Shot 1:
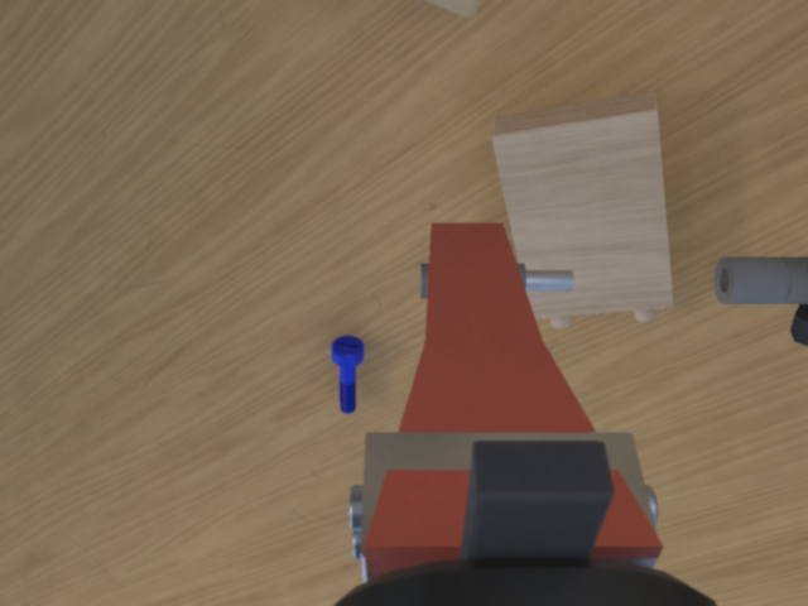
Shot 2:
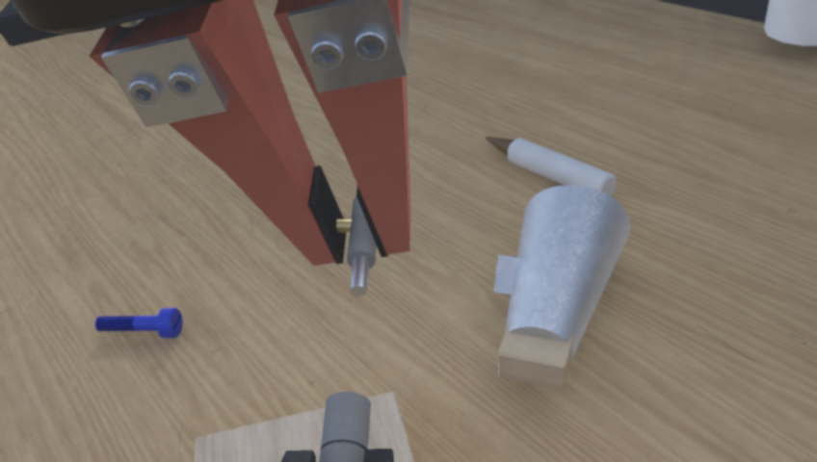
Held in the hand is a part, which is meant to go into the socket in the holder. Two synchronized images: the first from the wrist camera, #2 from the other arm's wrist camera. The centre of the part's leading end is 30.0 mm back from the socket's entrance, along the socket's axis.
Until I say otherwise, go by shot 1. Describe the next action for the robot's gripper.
It's lined up and straight, so slide it straight in.
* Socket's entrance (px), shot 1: [723, 280]
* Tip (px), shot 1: [571, 280]
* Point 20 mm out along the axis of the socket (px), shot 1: [622, 280]
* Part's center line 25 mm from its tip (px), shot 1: [445, 280]
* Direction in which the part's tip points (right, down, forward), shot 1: [1.00, 0.00, 0.00]
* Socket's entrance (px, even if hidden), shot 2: [348, 403]
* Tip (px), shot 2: [358, 291]
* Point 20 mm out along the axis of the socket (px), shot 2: [355, 325]
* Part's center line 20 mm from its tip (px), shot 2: [363, 230]
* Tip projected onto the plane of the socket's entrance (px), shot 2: [348, 403]
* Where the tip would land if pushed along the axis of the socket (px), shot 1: [723, 280]
